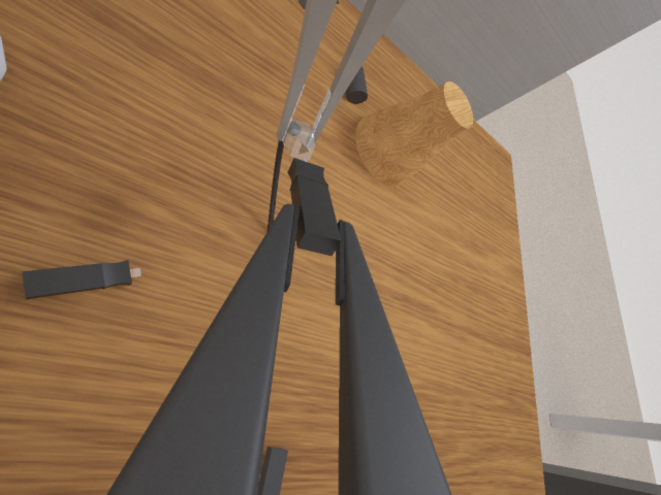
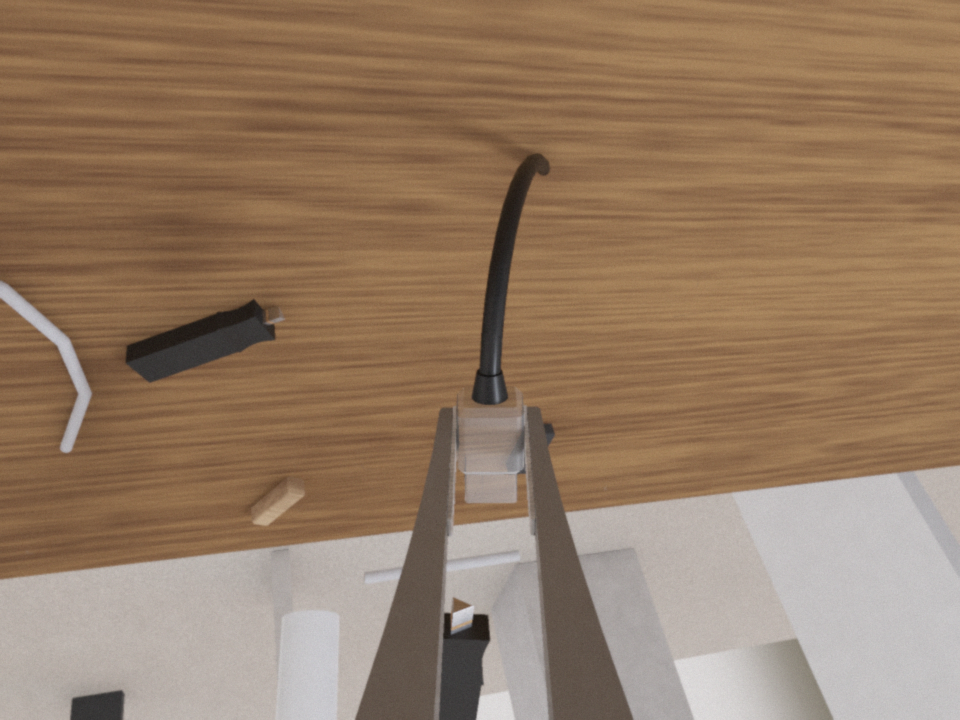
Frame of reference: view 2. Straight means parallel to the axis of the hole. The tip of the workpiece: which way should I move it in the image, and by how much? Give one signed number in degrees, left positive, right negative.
7°

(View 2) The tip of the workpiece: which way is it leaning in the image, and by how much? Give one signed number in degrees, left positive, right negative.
-7°

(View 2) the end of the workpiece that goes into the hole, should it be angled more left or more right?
left

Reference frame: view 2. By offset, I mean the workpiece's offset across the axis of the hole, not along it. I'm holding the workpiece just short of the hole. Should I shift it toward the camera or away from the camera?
I should shift it away from the camera.

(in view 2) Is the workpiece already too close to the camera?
Yes

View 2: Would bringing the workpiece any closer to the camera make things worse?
Yes

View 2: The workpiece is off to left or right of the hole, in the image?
Left

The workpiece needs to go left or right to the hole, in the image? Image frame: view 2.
Right
